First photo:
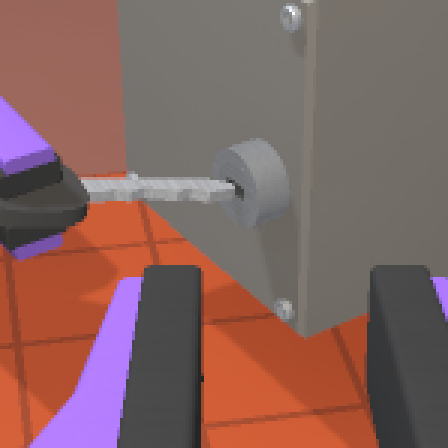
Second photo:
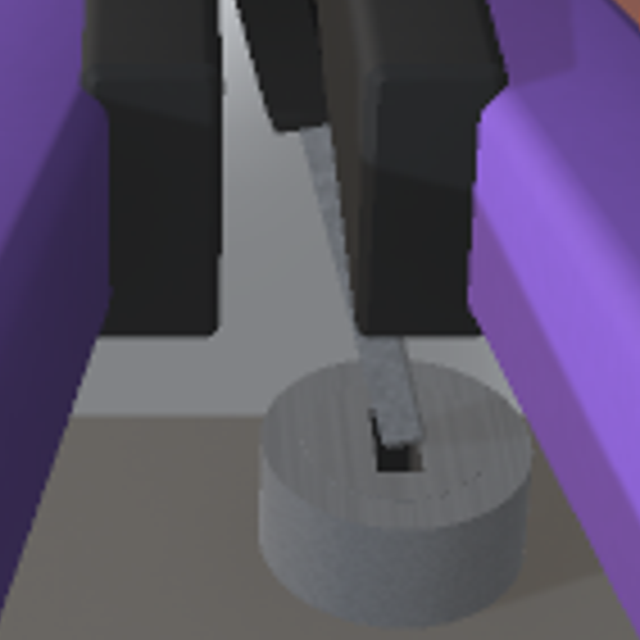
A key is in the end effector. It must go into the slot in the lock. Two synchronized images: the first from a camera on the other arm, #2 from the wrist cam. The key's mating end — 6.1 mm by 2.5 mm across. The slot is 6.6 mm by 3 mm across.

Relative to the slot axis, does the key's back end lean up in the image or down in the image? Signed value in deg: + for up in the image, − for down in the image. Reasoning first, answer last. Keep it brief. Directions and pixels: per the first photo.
Tip at (232, 191)
30 mm back along its center line: (98, 191)
If it were straight, that would be at (108, 234)
The difference has a component of 44.6 px up in the image
At about 5.01 px/mm, that's 44.6 / 5.01 = 8.9 mm
Its back end leans asin(8.9 / 30) = 17° that way, so its tip points down in the image
Final answer: 17
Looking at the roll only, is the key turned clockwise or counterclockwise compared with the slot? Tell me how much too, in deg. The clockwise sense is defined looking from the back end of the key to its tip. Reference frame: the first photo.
0 deg
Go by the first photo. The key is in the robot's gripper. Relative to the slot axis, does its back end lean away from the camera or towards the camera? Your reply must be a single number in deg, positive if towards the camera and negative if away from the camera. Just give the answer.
-1
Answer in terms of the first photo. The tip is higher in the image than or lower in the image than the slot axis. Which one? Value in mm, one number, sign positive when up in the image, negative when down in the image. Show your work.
Tip at (232, 191), slot at (235, 189)
Gap along the axis ≈ 0.6 mm
Pushed straight in, it lands at (234, 190)
Its miss has a component of 1.4 px down in the image
Scale that way ≈ 4.77 px/mm
Offset = 1.4 / 4.77 = 0.3 mm
Final answer: -0.3
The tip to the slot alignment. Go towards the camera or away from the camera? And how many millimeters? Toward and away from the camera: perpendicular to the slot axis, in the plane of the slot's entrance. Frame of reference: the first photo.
0.5 mm towards
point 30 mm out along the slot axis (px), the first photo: (111, 232)
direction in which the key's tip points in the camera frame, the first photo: [0.90, -0.05, 0.43]
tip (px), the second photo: (405, 434)
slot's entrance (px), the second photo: (396, 439)
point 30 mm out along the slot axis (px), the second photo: (417, 31)
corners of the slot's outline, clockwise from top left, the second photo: (369, 407), (413, 407), (424, 472), (377, 472)
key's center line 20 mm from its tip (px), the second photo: (349, 216)
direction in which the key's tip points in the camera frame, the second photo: [0.23, 0.78, 0.58]
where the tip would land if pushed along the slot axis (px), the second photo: (404, 441)
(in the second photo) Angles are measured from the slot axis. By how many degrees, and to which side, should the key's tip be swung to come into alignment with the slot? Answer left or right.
12 degrees, left
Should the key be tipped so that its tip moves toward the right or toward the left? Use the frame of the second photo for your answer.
Its tip should move toward the left.
